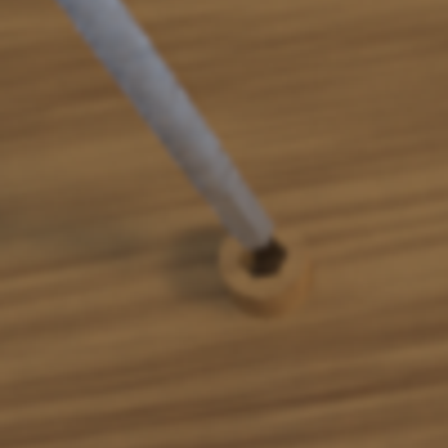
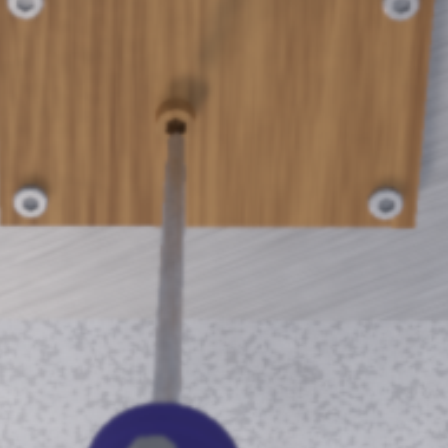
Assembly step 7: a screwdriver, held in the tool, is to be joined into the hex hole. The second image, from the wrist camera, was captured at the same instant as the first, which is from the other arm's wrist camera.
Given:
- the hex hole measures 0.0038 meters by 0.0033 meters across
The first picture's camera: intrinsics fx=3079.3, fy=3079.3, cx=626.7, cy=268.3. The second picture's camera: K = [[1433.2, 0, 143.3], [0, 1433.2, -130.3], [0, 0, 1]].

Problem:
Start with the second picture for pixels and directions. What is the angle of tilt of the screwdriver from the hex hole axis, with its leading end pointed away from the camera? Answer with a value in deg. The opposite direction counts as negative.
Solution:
8
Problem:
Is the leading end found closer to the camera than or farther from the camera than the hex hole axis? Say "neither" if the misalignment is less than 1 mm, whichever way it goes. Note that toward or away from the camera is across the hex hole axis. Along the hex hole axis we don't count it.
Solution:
neither
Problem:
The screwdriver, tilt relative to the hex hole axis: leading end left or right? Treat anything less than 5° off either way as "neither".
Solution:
neither
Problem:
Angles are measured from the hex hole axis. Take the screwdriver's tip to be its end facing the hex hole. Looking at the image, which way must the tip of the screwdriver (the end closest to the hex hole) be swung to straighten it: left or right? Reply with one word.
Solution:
left
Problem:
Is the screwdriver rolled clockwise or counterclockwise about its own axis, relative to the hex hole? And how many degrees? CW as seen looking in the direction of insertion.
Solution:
Unclear from this view: somewhere between 17° clockwise and 12° counterclockwise. A closer look or another angle would help.
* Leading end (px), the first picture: [254, 231]
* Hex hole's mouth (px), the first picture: [262, 257]
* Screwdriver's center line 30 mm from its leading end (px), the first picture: [125, 52]
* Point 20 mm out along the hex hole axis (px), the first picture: [223, 129]
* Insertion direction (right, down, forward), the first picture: [0.03, 0.43, 0.90]
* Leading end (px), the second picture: [176, 141]
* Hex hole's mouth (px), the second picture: [175, 127]
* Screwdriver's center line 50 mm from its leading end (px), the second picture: [170, 302]
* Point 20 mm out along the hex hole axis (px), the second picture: [178, 198]
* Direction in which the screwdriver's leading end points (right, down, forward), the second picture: [0.04, -0.21, 0.98]
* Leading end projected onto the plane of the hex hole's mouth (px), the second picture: [176, 127]
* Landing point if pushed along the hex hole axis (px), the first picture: [262, 257]
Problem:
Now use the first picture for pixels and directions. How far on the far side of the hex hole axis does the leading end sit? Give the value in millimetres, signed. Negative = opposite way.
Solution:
0
